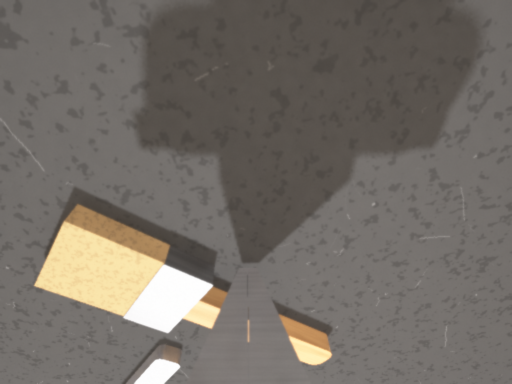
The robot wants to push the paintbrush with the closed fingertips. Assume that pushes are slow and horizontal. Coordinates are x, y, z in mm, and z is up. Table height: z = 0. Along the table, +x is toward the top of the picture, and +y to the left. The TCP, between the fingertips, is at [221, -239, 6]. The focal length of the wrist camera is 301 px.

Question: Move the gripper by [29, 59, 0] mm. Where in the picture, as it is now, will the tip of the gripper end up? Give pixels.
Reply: [115, 231]

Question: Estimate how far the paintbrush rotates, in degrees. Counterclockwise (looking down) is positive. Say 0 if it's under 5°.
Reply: 0

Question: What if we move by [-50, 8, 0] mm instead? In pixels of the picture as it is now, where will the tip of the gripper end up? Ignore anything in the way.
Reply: [235, 329]

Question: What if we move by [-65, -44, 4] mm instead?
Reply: [320, 347]

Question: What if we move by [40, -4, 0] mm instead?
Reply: [255, 210]

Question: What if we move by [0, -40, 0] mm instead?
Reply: [326, 271]

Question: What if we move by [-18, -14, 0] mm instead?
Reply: [274, 295]
